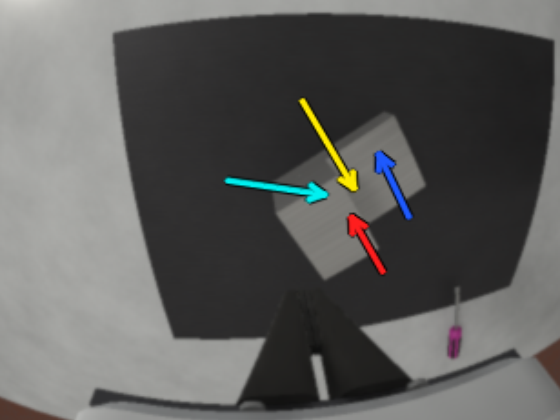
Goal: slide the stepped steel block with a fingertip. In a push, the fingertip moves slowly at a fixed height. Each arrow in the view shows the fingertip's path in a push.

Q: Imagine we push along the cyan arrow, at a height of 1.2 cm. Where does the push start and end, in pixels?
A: From (227, 180) to (324, 194)

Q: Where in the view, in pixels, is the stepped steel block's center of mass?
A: (341, 199)

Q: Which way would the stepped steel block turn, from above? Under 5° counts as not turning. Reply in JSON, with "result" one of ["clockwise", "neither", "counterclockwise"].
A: {"result": "neither"}
